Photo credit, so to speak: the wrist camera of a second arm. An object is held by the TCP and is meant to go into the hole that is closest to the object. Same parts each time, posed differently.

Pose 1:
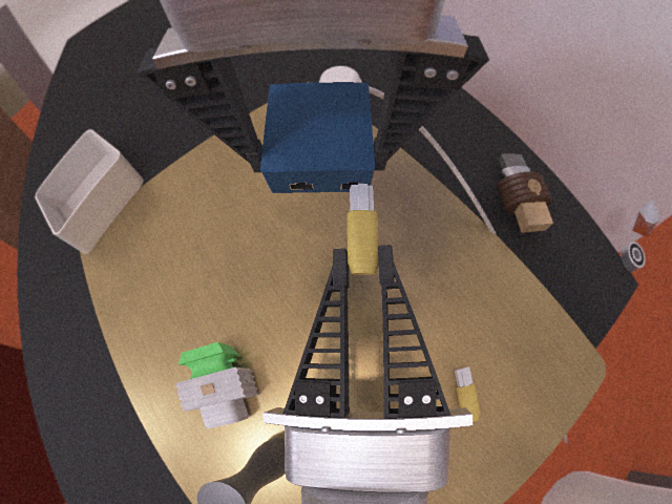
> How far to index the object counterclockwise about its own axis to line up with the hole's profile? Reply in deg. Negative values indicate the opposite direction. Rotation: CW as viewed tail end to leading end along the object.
7

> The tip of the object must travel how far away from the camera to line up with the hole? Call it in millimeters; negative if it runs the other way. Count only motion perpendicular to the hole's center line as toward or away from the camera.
-1.2

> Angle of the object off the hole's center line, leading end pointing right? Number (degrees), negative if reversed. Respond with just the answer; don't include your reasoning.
0

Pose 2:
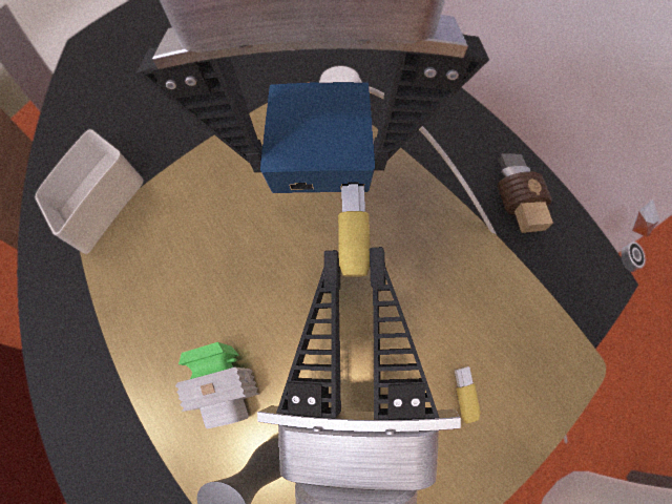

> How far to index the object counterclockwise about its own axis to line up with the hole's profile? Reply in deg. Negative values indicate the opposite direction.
0

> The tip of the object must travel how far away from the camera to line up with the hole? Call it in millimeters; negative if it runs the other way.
-0.1

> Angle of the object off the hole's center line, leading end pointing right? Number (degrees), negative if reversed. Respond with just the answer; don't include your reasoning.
0
